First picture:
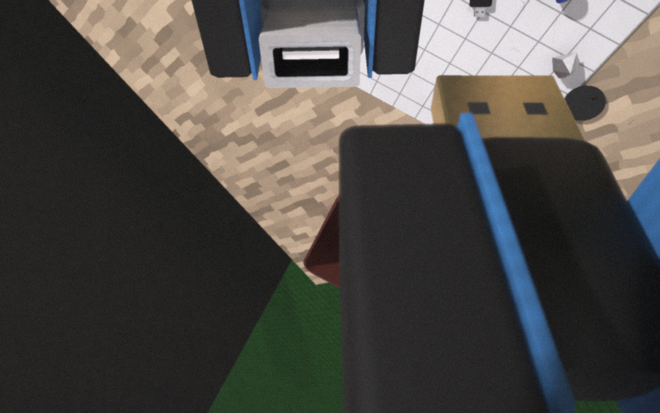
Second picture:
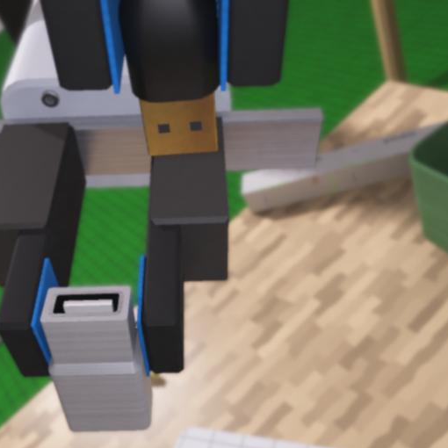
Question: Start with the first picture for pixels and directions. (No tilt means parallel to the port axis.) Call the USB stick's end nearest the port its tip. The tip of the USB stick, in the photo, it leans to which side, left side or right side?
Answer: right
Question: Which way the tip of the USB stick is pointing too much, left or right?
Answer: It points too much to the right.
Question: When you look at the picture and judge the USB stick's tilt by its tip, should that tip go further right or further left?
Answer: The tip should go further left.
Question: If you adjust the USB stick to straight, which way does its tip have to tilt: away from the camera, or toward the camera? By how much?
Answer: Away from the camera, 7 degrees
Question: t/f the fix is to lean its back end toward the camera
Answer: true
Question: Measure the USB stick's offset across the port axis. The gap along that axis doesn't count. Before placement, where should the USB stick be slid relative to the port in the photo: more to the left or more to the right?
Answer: It should be slid more to the left.
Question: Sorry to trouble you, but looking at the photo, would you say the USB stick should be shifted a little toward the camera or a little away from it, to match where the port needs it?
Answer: away
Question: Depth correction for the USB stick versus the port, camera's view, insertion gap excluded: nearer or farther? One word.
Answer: farther
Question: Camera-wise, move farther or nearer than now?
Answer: Farther
